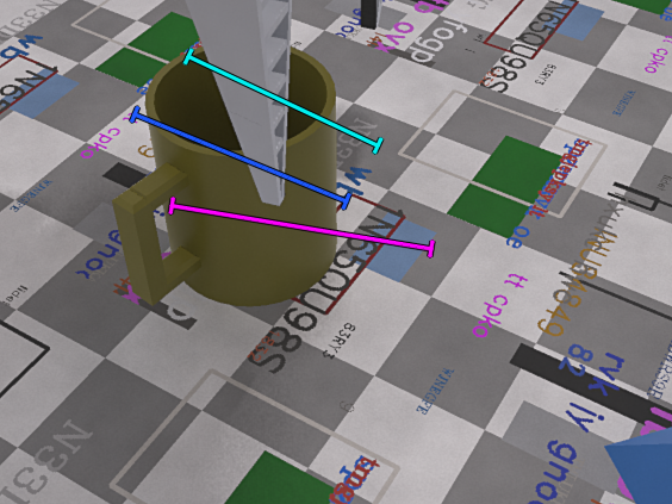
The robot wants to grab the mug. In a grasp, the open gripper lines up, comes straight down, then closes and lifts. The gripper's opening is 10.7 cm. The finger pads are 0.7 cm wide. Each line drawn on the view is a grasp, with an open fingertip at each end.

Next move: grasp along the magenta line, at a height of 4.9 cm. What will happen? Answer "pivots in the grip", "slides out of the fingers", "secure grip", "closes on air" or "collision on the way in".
collision on the way in
